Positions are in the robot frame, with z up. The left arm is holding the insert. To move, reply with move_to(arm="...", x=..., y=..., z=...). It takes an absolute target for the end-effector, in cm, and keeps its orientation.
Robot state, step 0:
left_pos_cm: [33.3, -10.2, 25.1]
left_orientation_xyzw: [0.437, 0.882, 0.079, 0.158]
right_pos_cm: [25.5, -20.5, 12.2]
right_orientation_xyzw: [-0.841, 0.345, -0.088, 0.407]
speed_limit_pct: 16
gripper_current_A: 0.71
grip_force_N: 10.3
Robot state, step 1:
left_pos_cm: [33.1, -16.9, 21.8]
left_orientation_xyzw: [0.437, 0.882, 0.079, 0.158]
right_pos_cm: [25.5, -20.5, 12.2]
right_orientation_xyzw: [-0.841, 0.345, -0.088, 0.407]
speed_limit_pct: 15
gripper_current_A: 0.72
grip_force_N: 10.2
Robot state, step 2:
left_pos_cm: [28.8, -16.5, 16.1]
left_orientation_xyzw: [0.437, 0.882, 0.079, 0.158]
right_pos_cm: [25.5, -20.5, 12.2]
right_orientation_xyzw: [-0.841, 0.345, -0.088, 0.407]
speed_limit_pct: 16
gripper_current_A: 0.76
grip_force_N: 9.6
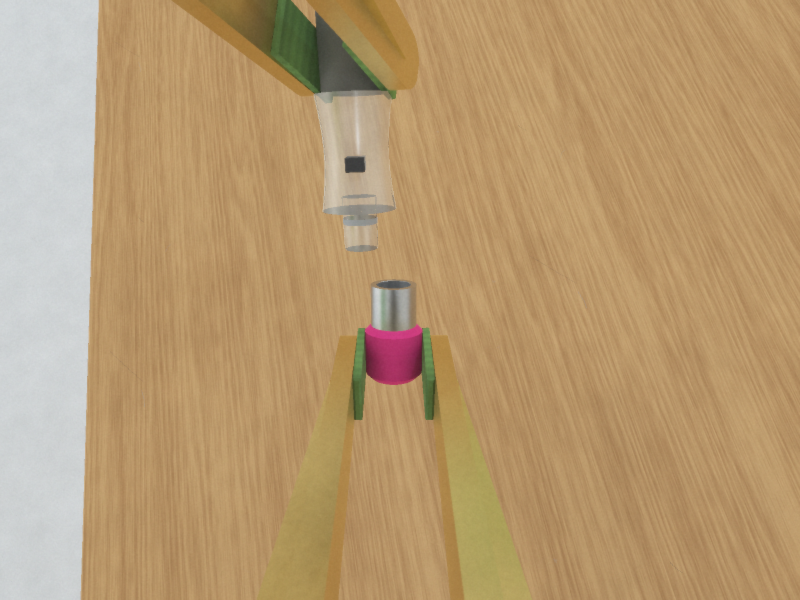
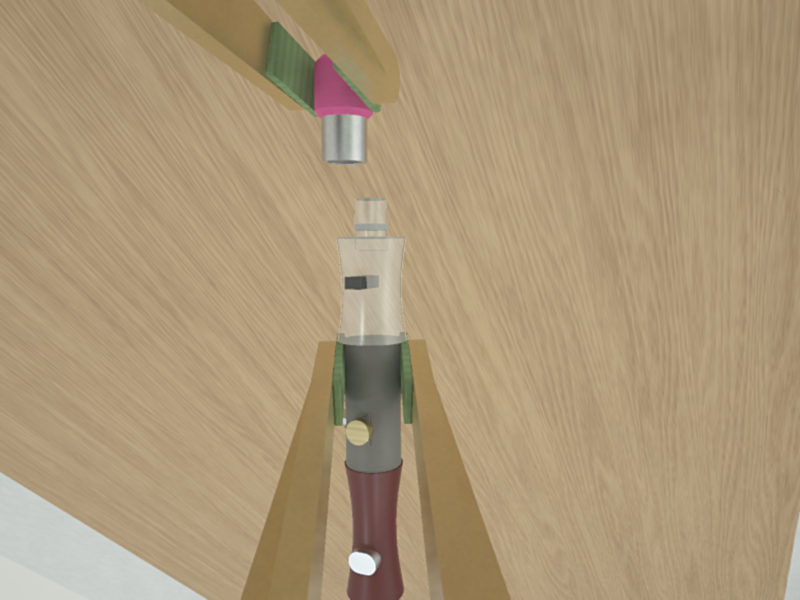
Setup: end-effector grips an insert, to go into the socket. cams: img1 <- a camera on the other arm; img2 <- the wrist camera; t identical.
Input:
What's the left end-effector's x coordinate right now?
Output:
28.8
